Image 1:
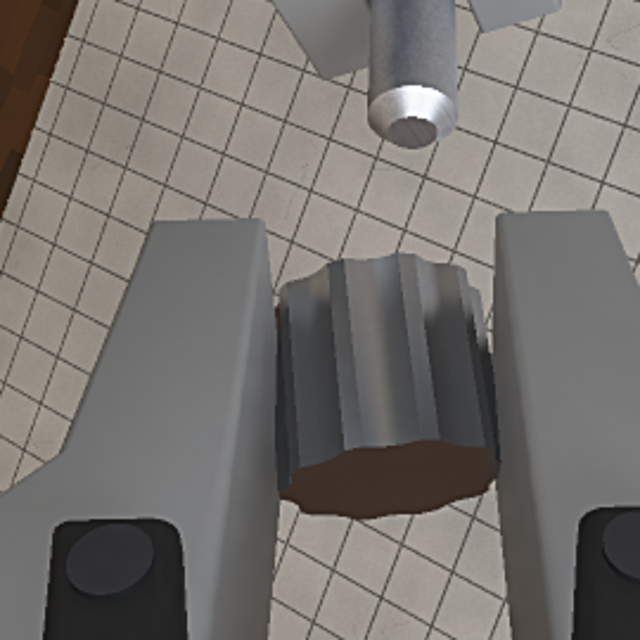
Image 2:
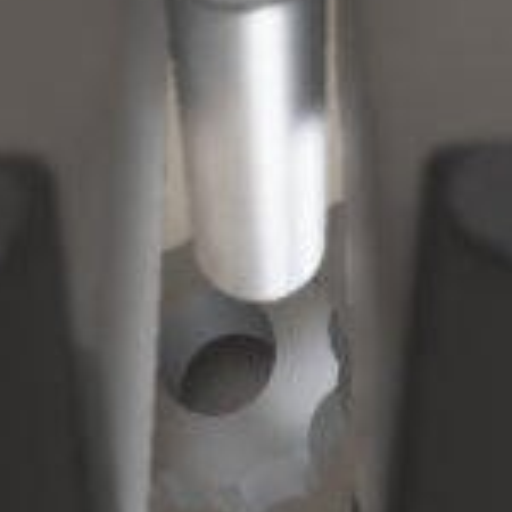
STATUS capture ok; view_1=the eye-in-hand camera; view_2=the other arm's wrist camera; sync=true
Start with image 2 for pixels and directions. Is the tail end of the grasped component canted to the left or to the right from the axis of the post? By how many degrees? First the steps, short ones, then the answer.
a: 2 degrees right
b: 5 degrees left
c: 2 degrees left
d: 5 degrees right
Leading end at [216, 351]
10 mm back along its center line: [230, 382]
If it were straight, that would be at [220, 400]
The difference has a component of 11.1 px to the right
At about 12.69 px/mm, that's 11.1 / 12.69 = 0.9 mm
Its tail end leans asin(0.9 / 10) = 5° that way, so its leading end points to the left
Final answer: d

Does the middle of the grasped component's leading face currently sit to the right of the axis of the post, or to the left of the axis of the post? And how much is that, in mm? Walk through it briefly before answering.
Leading end at [216, 351], post at [259, 247]
Gap along the axis ≈ 18.3 mm
Pushed straight on, it lands at [205, 246]
Its miss has a component of 53.2 px to the left
Scale that way ≈ 15.03 px/mm
Offset = 53.2 / 15.03 = 3.5 mm
Final answer: 3.5 mm left

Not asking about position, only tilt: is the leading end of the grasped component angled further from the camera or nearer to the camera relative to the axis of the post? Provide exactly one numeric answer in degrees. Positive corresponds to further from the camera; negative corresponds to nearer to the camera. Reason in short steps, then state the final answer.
Leading end at [216, 351]
10 mm back along its center line: [230, 382]
If it were straight, that would be at [220, 400]
The difference has a component of 16.4 px further from the camera
At about 12.94 px/mm, that's 16.4 / 12.94 = 1.3 mm
Its tail end leans asin(1.3 / 10) = 7° that way, so its leading end points nearer to the camera
Final answer: -7
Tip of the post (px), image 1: [412, 133]
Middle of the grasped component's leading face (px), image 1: [374, 305]
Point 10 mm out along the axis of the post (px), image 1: [411, 218]
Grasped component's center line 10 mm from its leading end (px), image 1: [386, 414]
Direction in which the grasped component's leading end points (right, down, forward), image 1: [-0.11, -0.84, 0.53]
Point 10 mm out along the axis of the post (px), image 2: [261, 307]
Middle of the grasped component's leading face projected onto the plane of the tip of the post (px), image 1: [378, 143]

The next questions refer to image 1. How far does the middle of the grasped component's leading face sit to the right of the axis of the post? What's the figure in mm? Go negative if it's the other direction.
-3.2

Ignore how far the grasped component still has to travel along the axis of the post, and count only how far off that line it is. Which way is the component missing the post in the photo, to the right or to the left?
It's missing it to the left.

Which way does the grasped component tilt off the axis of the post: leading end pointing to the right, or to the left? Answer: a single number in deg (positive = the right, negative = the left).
-7

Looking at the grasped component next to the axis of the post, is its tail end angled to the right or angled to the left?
Right

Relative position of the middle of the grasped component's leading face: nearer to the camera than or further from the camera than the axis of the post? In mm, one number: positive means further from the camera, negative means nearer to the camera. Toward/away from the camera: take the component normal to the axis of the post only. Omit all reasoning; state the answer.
1.6

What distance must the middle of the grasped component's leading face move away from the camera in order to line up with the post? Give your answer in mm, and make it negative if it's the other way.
-1.6
